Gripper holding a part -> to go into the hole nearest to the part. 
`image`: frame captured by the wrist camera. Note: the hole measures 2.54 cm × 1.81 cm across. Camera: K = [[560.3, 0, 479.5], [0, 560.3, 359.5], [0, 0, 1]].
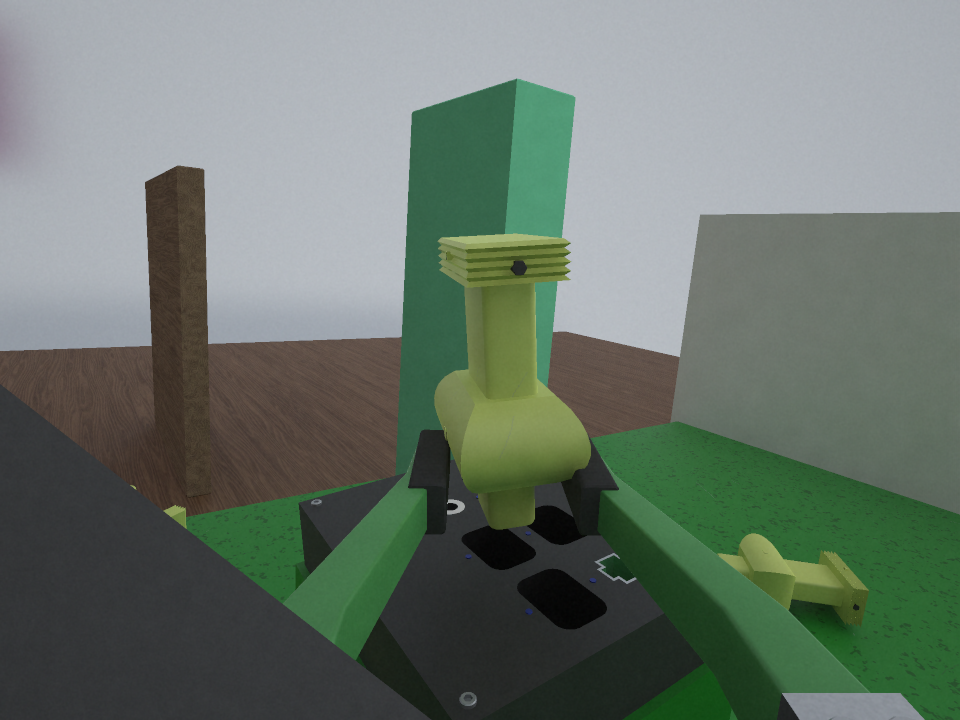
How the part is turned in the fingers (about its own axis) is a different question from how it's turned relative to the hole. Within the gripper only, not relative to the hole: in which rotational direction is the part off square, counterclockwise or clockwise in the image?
Counterclockwise

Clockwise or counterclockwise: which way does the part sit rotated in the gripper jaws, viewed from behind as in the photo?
Counterclockwise

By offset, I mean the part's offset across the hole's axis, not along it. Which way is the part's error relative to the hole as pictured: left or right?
Right

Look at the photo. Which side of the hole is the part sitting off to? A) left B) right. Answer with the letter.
B

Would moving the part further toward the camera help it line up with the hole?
No

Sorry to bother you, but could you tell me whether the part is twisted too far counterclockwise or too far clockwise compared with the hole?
Clockwise

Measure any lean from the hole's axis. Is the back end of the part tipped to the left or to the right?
left
